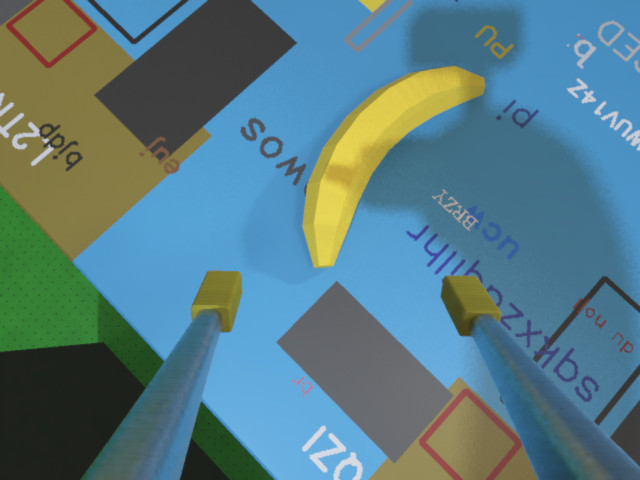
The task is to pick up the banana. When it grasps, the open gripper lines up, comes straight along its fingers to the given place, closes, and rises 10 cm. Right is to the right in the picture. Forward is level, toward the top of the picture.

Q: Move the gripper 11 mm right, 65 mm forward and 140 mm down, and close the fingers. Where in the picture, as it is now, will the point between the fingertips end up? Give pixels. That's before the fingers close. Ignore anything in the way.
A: (340, 198)

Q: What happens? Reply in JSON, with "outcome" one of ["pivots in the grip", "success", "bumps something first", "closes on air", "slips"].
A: {"outcome": "success"}
